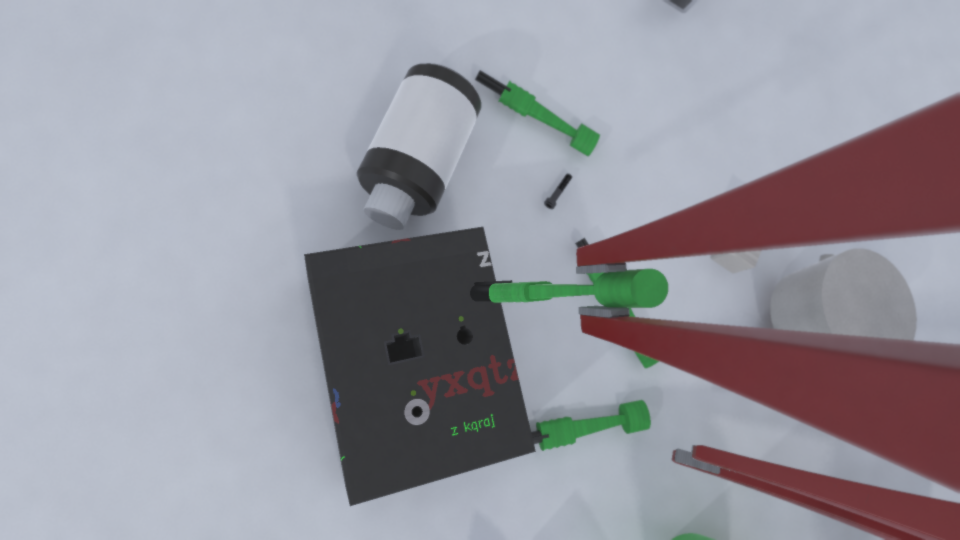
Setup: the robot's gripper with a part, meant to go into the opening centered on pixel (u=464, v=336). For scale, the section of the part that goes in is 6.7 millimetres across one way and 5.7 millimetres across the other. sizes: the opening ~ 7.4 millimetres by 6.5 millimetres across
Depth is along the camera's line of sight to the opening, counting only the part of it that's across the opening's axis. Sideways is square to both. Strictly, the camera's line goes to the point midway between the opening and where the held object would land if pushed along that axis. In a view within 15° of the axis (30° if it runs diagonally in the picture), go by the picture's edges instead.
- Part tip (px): (476, 293)
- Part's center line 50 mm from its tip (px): (583, 290)
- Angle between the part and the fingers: 23 deg
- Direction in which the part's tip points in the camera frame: [-0.59, 0.05, 0.81]
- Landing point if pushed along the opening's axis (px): (457, 305)
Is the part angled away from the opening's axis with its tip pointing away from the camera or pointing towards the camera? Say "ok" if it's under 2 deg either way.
Towards
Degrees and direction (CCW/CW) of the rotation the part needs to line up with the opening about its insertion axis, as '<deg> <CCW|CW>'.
5 CCW
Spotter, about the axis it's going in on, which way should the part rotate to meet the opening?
Counterclockwise
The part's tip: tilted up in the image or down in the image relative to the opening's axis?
Up
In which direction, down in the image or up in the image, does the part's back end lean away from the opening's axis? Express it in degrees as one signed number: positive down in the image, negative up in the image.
16
